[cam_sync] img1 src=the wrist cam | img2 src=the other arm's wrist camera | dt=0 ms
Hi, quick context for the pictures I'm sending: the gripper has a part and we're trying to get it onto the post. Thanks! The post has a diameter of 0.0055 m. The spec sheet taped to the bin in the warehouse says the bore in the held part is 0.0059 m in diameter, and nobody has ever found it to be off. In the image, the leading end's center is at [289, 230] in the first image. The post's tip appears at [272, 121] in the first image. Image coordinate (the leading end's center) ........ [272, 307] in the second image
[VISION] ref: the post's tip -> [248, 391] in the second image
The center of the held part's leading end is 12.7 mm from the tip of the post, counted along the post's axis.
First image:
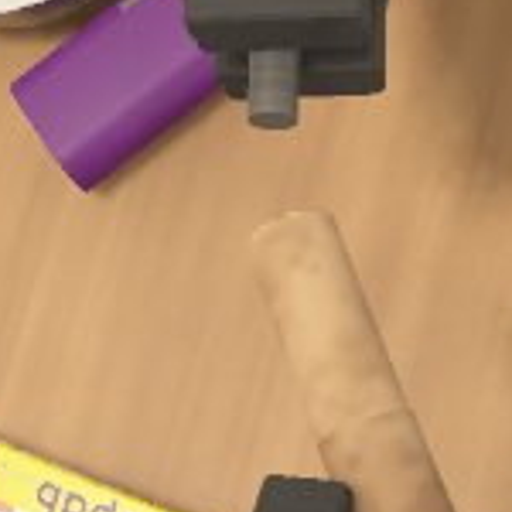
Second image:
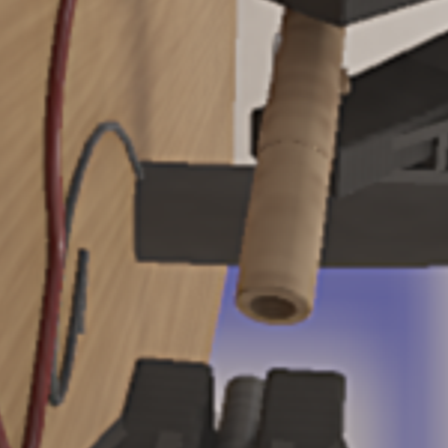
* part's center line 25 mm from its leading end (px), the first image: [376, 457]
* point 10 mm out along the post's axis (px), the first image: [270, 211]
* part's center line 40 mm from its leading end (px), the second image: [307, 64]
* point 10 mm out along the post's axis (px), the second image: [257, 335]
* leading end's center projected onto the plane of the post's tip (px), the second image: [262, 378]
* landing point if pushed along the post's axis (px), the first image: [291, 115]
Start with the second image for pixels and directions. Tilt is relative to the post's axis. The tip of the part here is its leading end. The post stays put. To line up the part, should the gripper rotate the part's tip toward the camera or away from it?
Rotate the tip 20° toward the camera.
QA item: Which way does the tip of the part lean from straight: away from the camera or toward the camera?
The tip leans 20° away from the camera.
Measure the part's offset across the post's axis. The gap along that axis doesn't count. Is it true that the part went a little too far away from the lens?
No
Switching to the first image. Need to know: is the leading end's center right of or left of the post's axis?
right
